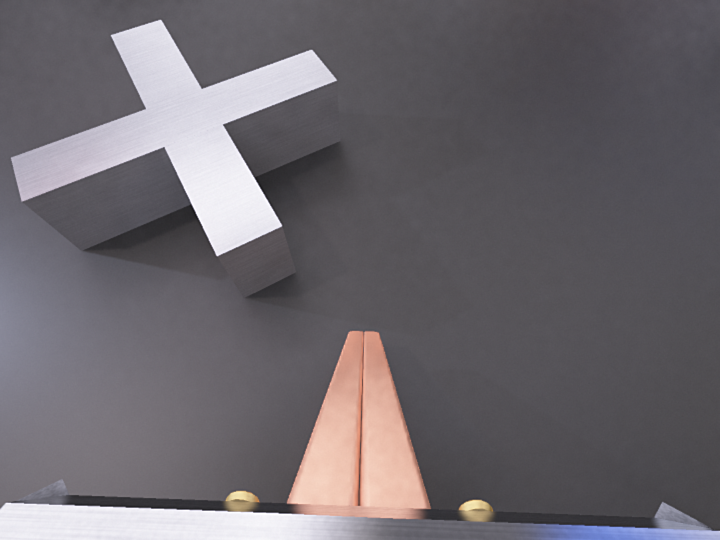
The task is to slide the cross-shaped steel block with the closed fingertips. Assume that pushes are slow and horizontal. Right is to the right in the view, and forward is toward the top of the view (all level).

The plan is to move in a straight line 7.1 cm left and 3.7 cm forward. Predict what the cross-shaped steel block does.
It slides, and turns clockwise by about 20° (seen from above).
